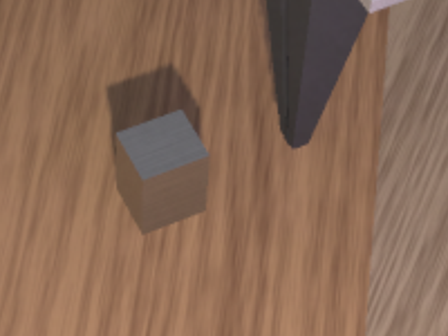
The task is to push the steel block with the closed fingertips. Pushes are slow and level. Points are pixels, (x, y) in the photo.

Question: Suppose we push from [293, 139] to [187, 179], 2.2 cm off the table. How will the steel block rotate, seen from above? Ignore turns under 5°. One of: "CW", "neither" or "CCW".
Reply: CW
